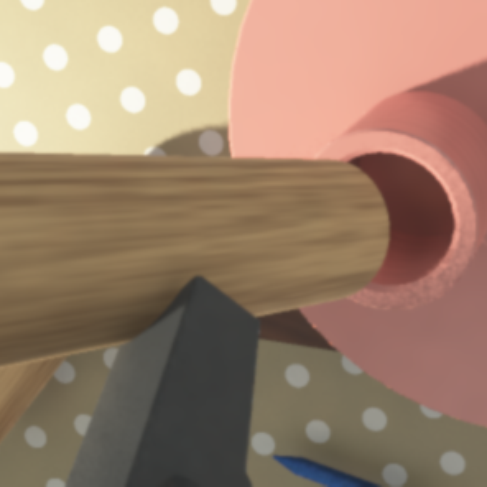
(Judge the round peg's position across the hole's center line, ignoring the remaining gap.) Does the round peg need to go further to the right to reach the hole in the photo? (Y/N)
Y

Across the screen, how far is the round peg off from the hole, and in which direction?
3.9 mm to the left

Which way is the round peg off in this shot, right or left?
It's off to the left.

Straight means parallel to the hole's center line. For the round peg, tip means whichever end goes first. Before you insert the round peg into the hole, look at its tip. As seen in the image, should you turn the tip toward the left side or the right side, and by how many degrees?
The left side, 13 degrees

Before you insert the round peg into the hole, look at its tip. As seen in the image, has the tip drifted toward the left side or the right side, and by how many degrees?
The right side, 13 degrees

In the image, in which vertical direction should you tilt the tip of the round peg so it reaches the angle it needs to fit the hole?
Up

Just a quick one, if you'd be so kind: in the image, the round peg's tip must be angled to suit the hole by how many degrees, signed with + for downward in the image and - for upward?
-15°

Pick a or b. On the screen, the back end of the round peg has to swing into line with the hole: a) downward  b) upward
a

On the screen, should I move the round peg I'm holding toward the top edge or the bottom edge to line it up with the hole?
bottom

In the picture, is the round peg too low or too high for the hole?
It's too high in the picture.
